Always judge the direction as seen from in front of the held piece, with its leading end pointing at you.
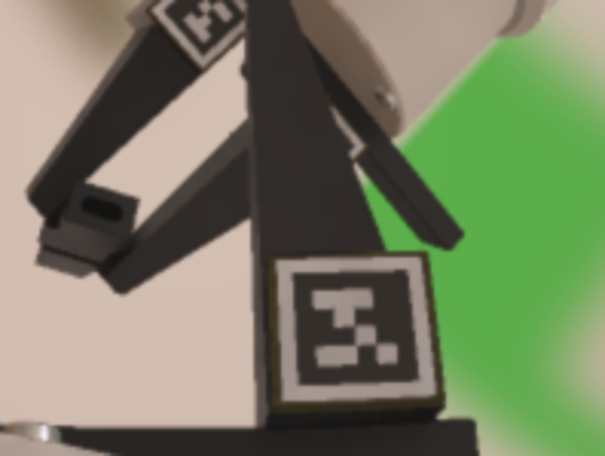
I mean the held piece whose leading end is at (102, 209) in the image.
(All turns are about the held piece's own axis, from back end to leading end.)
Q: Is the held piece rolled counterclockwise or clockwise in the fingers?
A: Counterclockwise
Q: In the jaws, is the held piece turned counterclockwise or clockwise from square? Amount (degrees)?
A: 28 degrees counterclockwise
